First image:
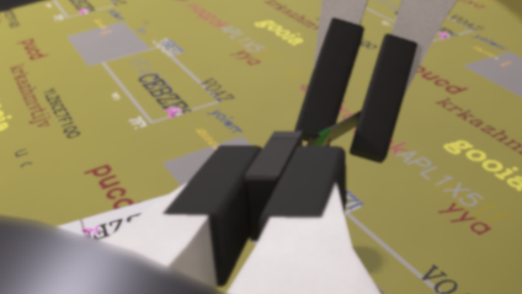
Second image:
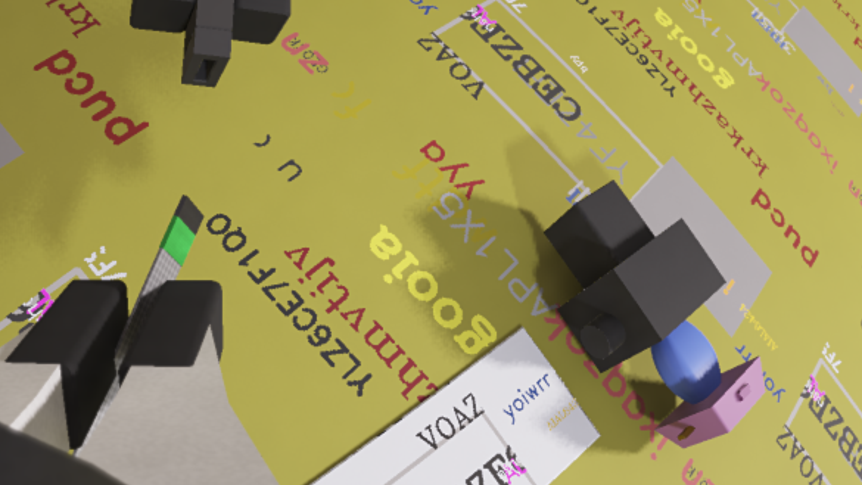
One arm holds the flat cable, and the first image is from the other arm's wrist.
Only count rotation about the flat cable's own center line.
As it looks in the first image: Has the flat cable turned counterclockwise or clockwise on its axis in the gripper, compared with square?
Clockwise

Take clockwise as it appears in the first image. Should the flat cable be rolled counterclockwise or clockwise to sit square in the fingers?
Counterclockwise
